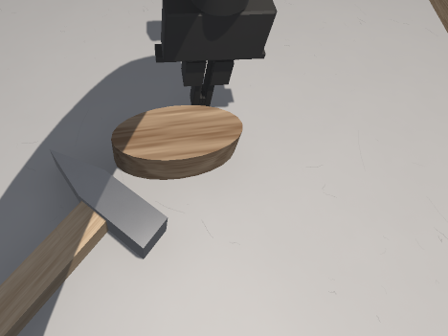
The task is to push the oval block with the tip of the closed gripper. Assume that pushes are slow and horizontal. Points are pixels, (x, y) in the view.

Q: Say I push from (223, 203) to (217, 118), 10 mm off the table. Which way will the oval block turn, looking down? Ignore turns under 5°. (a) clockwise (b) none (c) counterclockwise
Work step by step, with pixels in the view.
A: In the view, it goes mostly up.
The center of mass is at (176, 142). Projected to the push's height, it's at (175, 147).
The push's line passes right of the center of mass.
Pushing up, right of the center of mass, turns it counterclockwise.
Answer: c
